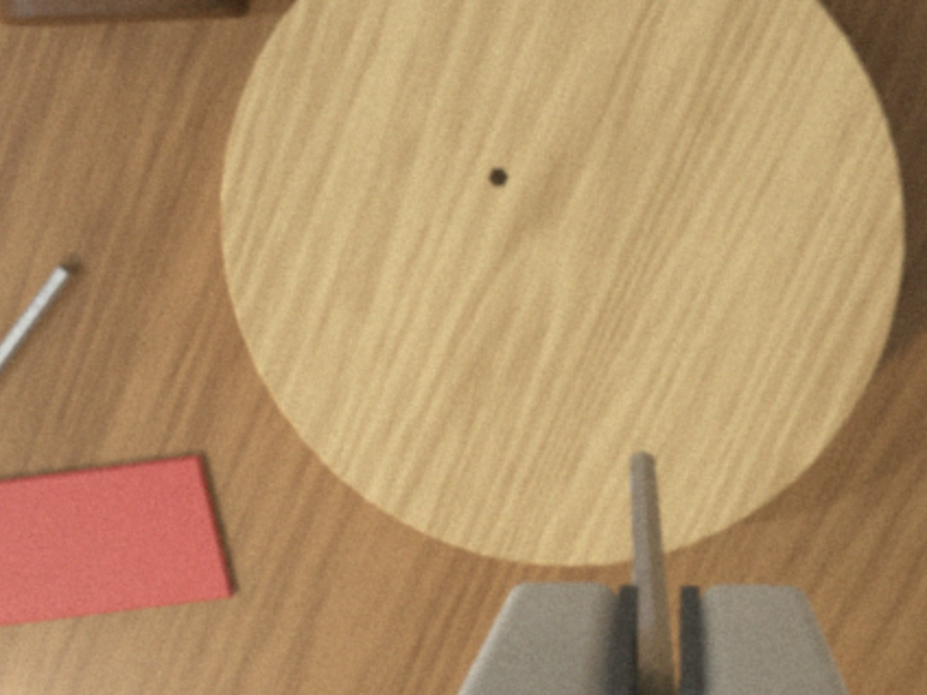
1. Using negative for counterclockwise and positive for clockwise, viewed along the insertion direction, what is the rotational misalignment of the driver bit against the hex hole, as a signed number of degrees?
-23°

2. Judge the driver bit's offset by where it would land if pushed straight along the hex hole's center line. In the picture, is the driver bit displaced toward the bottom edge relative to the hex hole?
Yes

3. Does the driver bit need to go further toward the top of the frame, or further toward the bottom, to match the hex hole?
Further toward the top

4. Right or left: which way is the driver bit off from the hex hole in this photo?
It's off to the right.

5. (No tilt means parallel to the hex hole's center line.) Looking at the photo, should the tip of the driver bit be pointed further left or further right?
It should be pointed further right.

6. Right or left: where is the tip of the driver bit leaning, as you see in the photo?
left
